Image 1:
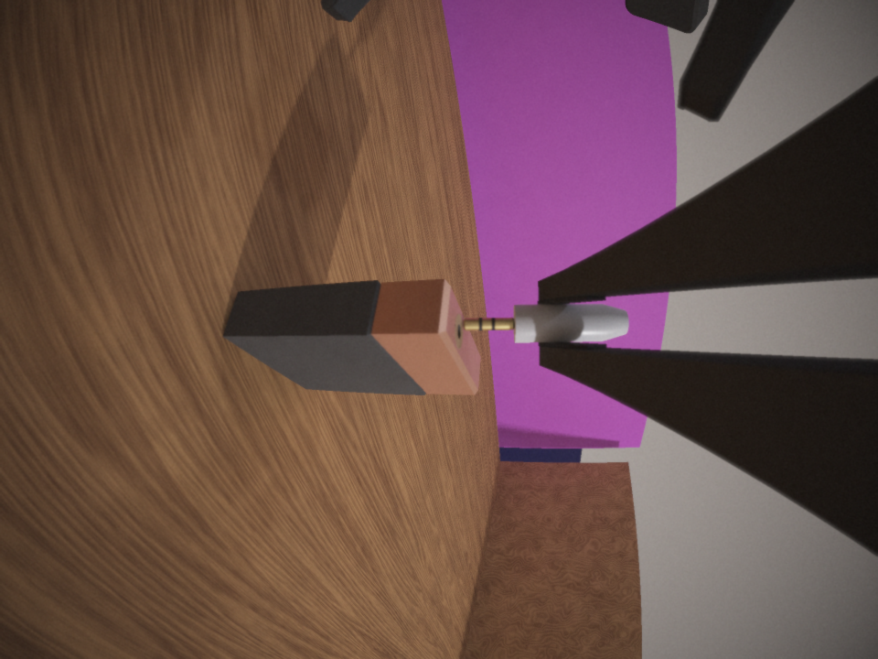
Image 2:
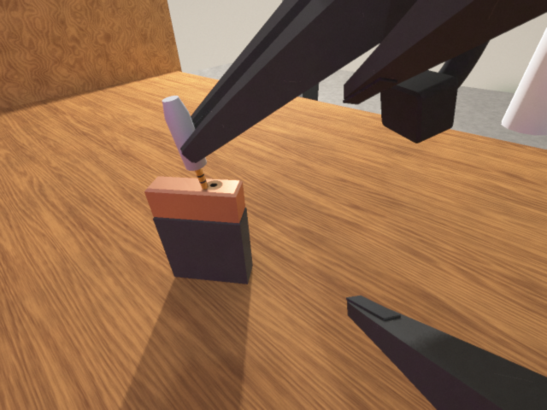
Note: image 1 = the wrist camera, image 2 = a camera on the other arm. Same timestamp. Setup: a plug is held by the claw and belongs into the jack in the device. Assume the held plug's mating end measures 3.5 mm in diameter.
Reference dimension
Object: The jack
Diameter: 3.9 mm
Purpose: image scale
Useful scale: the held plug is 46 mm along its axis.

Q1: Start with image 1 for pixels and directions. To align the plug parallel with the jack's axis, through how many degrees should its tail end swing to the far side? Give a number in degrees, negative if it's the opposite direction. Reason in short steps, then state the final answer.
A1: If it were straight, the plug would be seen about 78° from end-on
It's seen about 86° from end-on
Its tail end leans 86 - 78 = 8° to the far side, so its tip points to the near side
So: -8

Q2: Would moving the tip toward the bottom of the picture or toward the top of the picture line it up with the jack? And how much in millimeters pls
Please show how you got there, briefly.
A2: Tip at (463, 324), jack at (459, 331)
Gap along the axis ≈ 0.3 mm
Pushed straight in, it lands at (462, 324)
Its miss has a component of 6.9 px toward the top of the picture
Scale that way ≈ 3.7 px/mm
Offset = 6.9 / 3.7 = 1.9 mm
So: 1.9 mm down

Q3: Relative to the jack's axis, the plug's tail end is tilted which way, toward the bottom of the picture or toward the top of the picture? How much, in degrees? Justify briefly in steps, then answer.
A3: Tip at (463, 324)
30 mm back along its center line: (571, 322)
If it were straight, that would be at (573, 322)
The difference has a component of 0.1 px toward the bottom of the picture
At about 3.7 px/mm, that's 0.1 / 3.7 = 0.0 mm
Its tail end leans asin(0.0 / 30) = 0° that way
So: 0 deg

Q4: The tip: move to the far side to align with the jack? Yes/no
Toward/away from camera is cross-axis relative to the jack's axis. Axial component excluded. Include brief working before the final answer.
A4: Image 1: tip at (463, 324), jack at (459, 331)
Image 2: tip at (205, 188), jack at (213, 185)
Let g be the gap along the axis, d the offset away from image 1's camera, and s the offset downward in image 1
s ≈ -1.9 mm
In image 1 it looks 1.3 mm out along the axis: 0.97 g + 0.22 d = 1.3
In image 2 it looks -4.3 mm across the axis (right is positive): -1.0 d - 0.05 s = -4.3
Solving: g = 0.3 mm, d = 4.4 mm
So: no
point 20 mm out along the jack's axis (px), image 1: (534, 330)
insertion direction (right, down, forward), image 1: [-0.96, 0.01, 0.27]
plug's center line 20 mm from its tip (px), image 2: (192, 153)
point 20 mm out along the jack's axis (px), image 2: (207, 149)
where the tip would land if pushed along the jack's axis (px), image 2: (205, 188)
